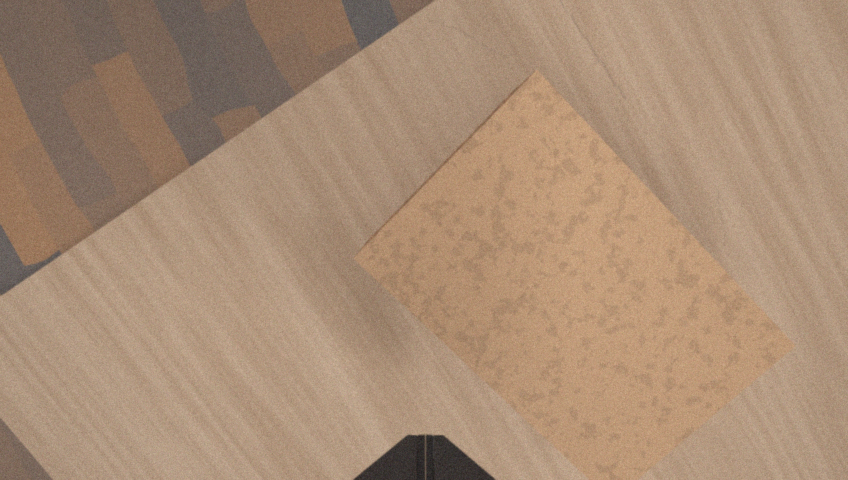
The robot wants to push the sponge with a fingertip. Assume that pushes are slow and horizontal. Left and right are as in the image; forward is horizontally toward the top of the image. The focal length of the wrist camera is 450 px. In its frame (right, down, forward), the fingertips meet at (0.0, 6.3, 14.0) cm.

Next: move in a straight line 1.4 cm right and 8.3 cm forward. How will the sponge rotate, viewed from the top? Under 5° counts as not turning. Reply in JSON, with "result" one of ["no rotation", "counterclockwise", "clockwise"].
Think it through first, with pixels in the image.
The push goes from (425, 442) to (473, 174).
In the image, it goes mostly up.
The center of mass is at (561, 288). Projected to the push's height, it's at (565, 291).
The push's line passes left of the center of mass.
Pushing up, left of the center of mass, turns it clockwise.
Answer: {"result": "clockwise"}
